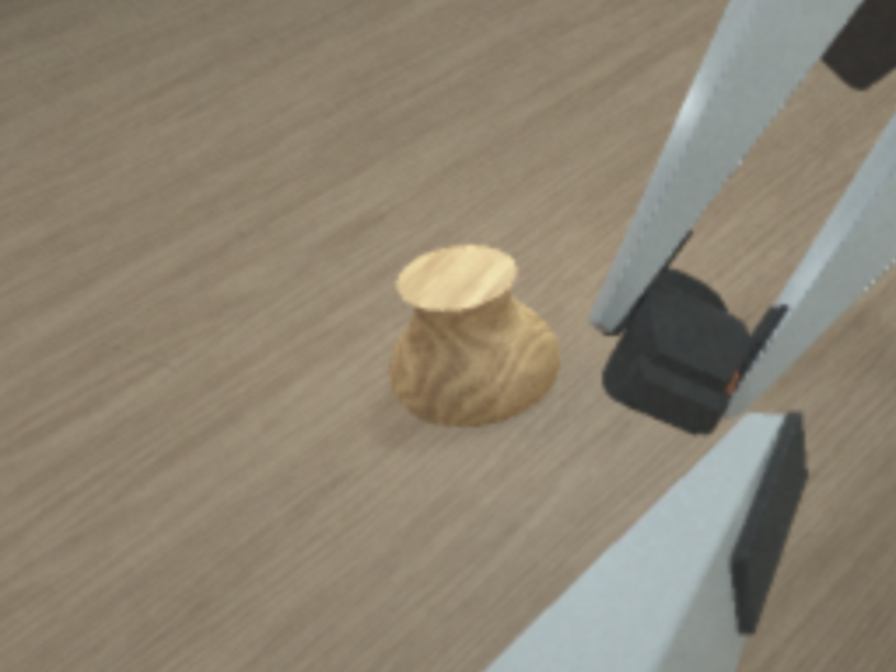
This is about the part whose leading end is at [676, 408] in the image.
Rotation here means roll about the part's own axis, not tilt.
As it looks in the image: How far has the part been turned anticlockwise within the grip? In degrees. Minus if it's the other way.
13
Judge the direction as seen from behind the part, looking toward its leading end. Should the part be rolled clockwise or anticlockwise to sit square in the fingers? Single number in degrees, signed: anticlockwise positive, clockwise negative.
13
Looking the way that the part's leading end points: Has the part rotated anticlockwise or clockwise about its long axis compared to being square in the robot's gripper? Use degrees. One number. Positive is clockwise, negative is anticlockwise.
13
